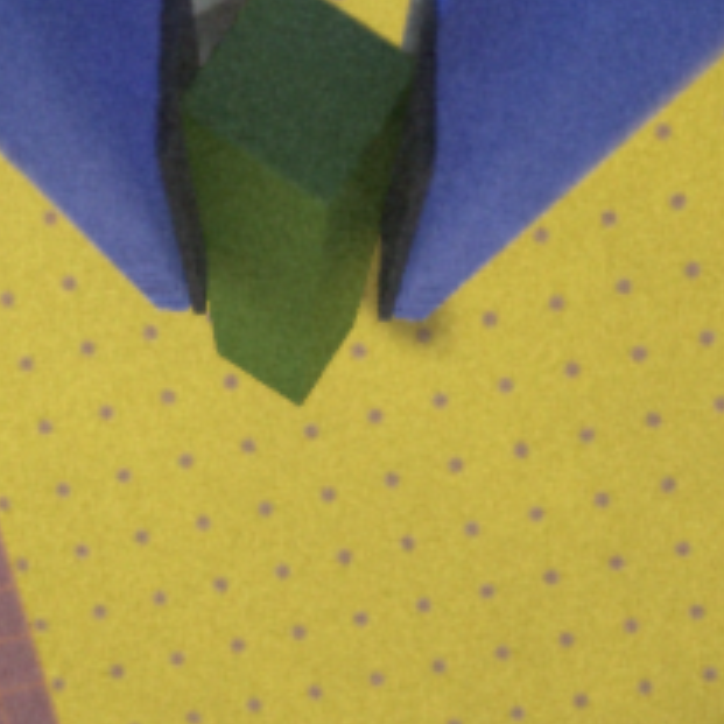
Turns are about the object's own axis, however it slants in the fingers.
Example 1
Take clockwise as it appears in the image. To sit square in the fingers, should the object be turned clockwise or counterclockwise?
Counterclockwise
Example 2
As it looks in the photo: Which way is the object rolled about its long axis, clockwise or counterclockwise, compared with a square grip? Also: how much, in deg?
Clockwise, 32°
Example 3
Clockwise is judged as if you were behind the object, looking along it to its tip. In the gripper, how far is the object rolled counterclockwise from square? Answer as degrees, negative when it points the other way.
-32
